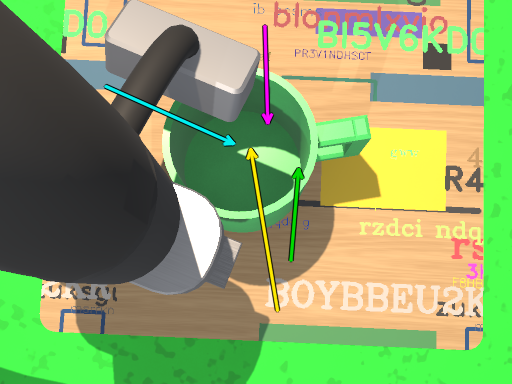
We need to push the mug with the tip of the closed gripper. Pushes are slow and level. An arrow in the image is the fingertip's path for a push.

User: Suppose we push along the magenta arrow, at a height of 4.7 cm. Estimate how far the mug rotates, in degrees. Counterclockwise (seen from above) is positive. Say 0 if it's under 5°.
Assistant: -10

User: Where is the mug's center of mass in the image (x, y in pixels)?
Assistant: [252, 156]
